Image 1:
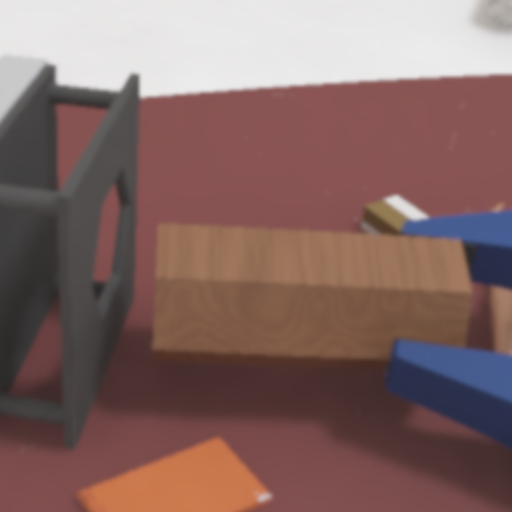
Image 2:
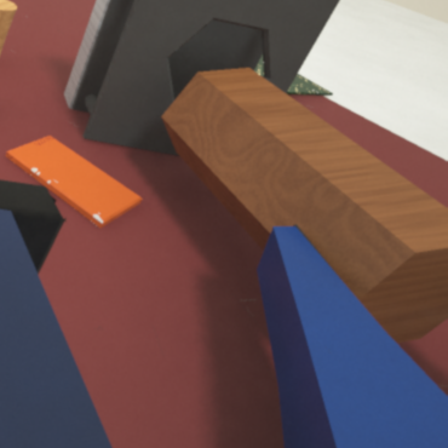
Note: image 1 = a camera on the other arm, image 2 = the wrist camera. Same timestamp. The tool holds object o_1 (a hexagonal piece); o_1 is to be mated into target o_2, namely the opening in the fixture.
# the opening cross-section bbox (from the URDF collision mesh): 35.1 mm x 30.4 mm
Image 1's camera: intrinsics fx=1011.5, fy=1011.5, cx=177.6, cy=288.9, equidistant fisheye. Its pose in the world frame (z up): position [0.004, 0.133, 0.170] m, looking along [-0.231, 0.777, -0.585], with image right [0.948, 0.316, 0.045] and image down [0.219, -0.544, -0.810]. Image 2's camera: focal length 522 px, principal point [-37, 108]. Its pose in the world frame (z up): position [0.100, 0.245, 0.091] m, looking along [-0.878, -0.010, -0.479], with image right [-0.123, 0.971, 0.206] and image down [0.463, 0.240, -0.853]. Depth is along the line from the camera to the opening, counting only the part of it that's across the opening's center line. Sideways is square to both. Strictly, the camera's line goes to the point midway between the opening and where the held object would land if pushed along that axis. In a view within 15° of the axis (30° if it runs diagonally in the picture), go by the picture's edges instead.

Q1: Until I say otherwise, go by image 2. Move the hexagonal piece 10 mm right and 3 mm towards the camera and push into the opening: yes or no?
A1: No. Swing the hexagonal piece's rear end 5.2° left and 8.9° towards the camera, pivoting on its tip. Turn it 11.9° clockwise, as seen from its rear end. Then make that move, and guide it straight in.
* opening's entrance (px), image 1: [112, 243]
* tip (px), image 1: [155, 293]
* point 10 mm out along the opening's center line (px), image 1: [153, 249]
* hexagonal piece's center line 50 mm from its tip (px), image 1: [359, 302]
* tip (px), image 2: [211, 111]
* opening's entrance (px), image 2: [218, 69]
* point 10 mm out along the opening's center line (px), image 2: [232, 82]
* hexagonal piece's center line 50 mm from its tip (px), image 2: [330, 219]
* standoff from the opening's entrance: 12 mm
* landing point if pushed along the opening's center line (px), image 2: [197, 94]
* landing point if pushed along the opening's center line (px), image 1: [109, 286]
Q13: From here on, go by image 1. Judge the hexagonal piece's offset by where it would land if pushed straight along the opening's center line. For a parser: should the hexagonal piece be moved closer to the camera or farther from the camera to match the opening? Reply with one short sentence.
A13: It should be moved closer to the camera.
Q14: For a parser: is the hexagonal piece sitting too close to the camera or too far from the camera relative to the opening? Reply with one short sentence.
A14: It is too far from the camera.
